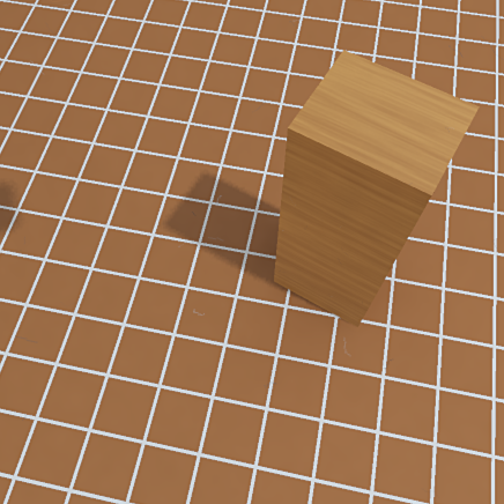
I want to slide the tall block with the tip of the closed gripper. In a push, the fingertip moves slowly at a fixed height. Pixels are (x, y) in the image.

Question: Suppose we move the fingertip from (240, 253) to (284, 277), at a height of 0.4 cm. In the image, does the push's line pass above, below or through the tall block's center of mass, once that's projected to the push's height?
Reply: Below it

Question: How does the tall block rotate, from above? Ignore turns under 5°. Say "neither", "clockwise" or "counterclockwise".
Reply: counterclockwise
